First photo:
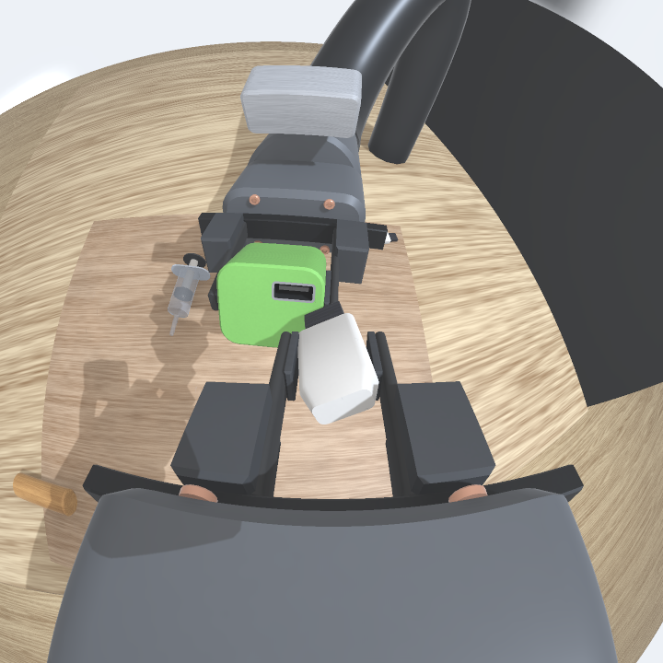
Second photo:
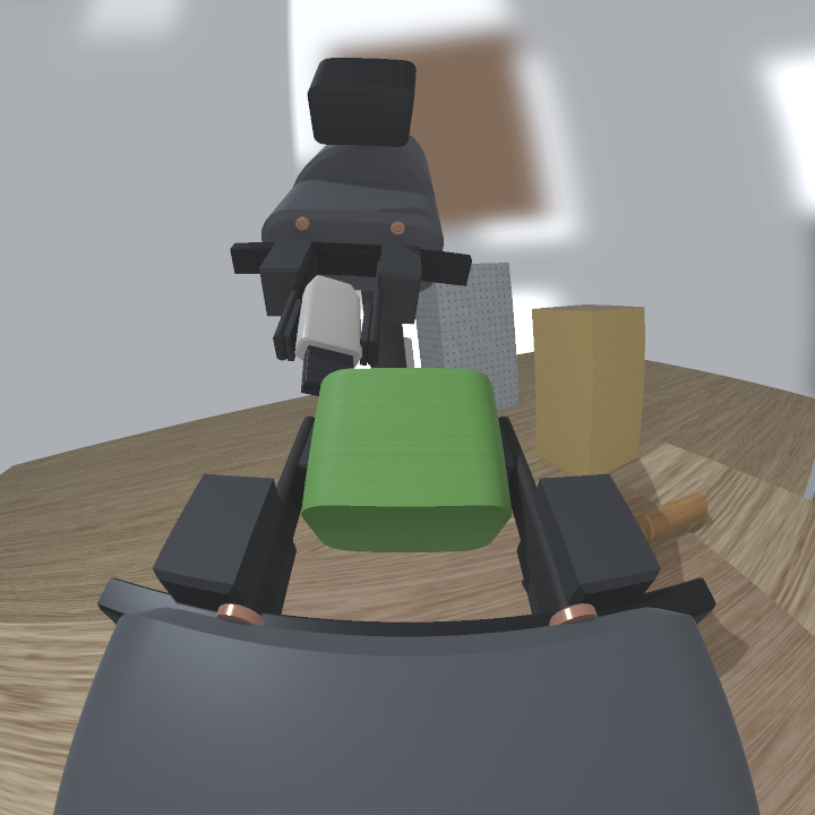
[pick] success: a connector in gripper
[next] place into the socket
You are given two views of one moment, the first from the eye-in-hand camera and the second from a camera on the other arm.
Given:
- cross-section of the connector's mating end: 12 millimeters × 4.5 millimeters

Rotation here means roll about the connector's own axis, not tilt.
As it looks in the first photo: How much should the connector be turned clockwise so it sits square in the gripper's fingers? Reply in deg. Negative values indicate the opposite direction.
21
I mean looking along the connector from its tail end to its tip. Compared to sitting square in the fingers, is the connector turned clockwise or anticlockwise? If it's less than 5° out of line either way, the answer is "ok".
anticlockwise
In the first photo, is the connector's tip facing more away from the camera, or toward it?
away
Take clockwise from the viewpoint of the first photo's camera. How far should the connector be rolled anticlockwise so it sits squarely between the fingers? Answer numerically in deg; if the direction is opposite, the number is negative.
-21
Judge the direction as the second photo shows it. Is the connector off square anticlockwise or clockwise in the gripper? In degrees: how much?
21° clockwise
